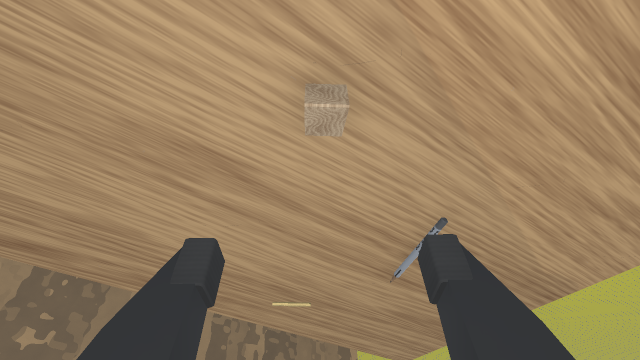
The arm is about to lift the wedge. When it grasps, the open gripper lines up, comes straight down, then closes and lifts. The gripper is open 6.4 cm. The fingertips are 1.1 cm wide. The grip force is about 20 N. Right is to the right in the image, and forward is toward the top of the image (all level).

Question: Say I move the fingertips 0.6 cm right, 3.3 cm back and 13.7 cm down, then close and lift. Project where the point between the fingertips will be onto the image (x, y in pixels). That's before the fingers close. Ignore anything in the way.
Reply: [326, 117]

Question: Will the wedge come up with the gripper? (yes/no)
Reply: yes

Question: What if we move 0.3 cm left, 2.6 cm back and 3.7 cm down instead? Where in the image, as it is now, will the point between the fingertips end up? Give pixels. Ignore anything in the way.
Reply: [312, 217]

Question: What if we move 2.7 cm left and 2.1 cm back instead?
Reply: [247, 283]
